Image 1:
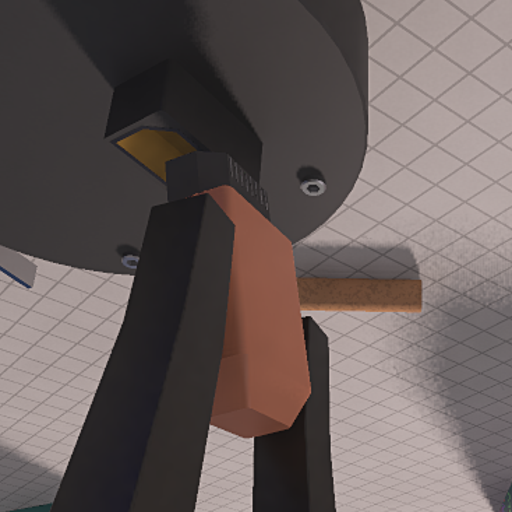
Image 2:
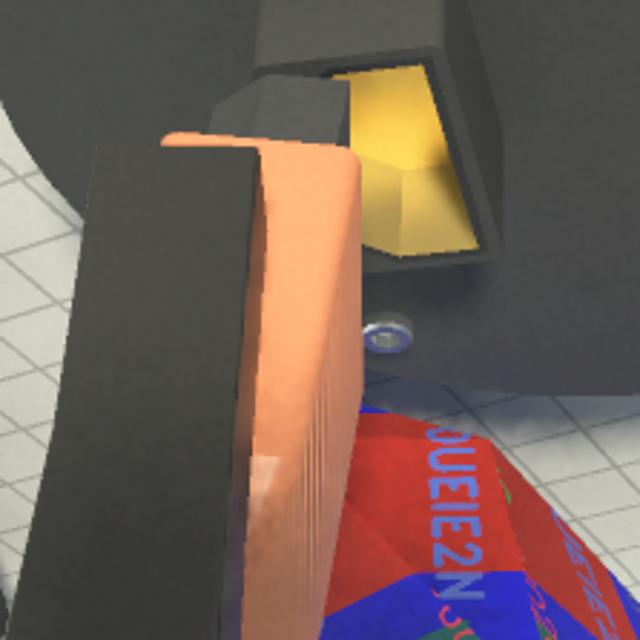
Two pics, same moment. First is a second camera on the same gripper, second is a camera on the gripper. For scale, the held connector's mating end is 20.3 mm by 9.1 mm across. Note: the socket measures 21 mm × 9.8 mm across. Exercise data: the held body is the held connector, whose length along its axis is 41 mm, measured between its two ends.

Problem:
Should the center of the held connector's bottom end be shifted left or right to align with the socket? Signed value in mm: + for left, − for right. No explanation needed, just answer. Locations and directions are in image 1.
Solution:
6.4

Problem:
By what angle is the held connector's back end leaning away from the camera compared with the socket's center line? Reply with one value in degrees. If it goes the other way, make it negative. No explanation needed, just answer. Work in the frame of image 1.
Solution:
7

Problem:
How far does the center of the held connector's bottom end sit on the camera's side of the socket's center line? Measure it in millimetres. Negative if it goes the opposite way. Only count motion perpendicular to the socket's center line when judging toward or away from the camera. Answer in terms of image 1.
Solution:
2.3

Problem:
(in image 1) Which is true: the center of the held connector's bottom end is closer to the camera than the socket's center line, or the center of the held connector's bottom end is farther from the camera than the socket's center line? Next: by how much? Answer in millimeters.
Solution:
closer, 2.3 mm

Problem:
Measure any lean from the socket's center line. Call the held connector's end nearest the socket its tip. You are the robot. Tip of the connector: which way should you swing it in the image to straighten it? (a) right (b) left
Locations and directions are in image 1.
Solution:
a

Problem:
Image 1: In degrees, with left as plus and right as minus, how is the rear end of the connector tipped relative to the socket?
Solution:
-11°

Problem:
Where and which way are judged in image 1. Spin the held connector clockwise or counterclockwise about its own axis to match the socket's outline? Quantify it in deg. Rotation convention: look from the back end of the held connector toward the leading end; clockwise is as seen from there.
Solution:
counterclockwise, 12 degrees
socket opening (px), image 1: [183, 168]
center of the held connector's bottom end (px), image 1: [222, 180]
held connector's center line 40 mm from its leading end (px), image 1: [246, 419]
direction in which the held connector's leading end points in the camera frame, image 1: [-0.14, -0.91, 0.39]
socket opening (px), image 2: [383, 169]
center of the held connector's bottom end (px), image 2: [286, 189]
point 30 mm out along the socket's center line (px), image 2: [369, 547]
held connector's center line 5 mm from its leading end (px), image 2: [274, 238]
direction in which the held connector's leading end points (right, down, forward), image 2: [0.11, -0.73, 0.68]
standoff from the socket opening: 3.2 mm
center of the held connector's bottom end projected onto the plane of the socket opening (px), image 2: [288, 152]
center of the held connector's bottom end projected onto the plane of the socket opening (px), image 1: [224, 165]

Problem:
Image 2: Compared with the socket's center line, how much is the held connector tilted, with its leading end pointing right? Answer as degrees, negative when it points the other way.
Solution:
6
